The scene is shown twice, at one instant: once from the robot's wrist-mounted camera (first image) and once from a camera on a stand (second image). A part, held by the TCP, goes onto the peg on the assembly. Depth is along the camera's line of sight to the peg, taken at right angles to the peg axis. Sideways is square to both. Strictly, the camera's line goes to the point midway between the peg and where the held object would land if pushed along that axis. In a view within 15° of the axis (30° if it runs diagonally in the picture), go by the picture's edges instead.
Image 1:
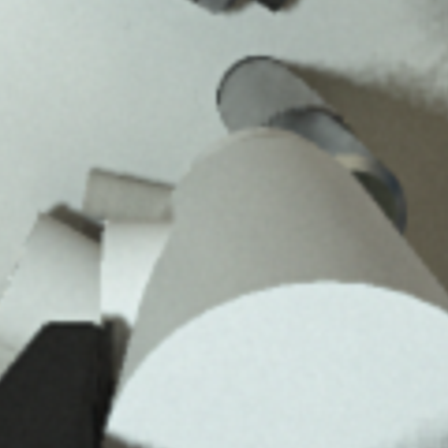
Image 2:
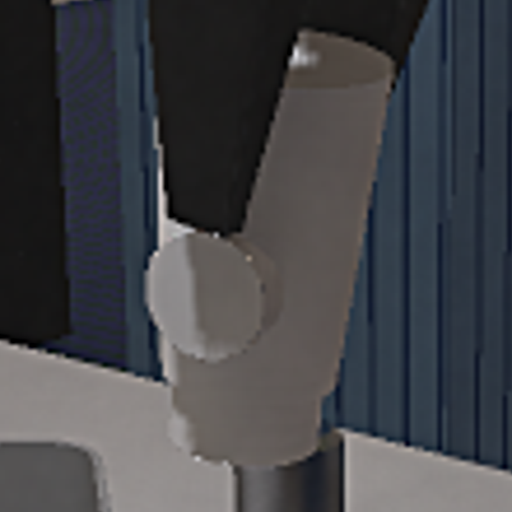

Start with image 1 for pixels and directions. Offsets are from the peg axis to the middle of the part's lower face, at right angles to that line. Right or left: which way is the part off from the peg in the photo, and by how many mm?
Left, 11 mm
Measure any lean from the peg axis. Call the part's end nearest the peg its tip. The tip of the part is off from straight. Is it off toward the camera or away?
toward
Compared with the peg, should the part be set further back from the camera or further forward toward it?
Further back
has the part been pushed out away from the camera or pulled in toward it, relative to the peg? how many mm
pulled in toward the camera, 9 mm
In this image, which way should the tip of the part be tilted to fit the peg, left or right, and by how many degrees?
Left, 5 degrees
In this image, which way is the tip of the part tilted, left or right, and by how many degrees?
Right, 5 degrees
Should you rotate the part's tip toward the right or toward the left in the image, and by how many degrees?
Toward the left, 5°
